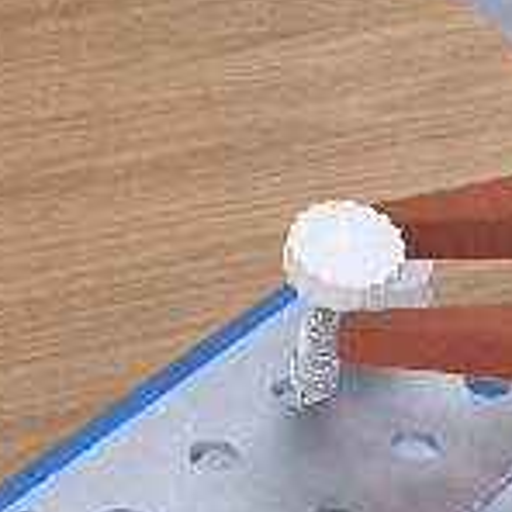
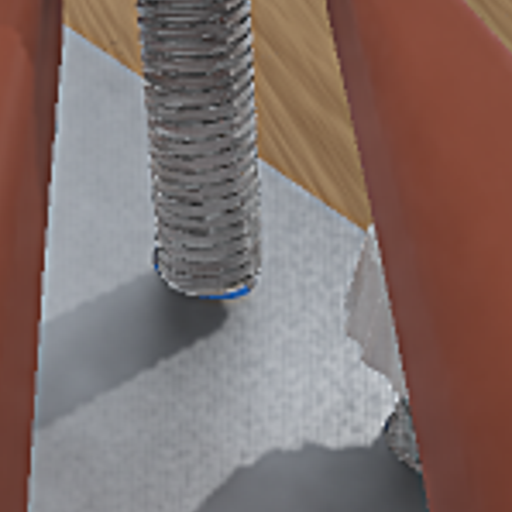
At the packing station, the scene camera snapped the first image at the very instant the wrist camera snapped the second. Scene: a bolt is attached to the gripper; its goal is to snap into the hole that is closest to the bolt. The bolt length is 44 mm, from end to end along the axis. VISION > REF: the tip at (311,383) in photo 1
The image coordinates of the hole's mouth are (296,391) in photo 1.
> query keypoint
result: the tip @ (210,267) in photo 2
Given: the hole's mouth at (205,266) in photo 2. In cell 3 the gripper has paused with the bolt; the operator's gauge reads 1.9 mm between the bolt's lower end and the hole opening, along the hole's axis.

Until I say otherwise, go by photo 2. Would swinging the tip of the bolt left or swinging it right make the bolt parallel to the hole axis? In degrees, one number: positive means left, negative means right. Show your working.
Tip at (210,267)
20 mm back along its center line: (198,81)
If it were straight, that would be at (261,82)
The difference has a component of 61.2 px left
At about 11.41 px/mm, that's 61.2 / 11.41 = 5.4 mm
Its tail end leans asin(5.4 / 20) = 16° that way, so its tip points right
=> 16
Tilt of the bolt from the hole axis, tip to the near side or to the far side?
Far side
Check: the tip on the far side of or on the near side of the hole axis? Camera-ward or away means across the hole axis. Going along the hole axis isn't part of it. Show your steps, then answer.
Photo 2: tip at (210,267), hole at (205,266)
Photo 1: tip at (311,383), hole at (296,391)
Let g be the gap along the axis, d the offset away from photo 2's camera, and s the offset to the right in photo 2
s ≈ 0.5 mm
In photo 2 it looks 0.0 mm out along the axis: 0.84 g + 0.54 d = 0.0
In photo 1 it looks 2.9 mm across the axis (right is positive): -1.0 d - 0.09 s = 2.9
Solving: g = 1.9 mm, d = -2.9 mm
=> Near side
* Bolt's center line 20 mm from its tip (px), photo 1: (327,321)
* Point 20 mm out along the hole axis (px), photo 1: (304,312)
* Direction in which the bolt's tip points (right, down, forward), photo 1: [-0.21, 0.71, 0.67]
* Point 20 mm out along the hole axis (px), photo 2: (255,85)
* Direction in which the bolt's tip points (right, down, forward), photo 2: [0.07, 0.85, 0.52]
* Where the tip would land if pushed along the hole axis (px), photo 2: (206,284)
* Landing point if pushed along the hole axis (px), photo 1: (310,390)
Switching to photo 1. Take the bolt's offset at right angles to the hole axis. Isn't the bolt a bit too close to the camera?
No
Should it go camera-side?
Yes.
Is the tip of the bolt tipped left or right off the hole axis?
Left
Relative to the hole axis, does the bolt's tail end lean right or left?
Right
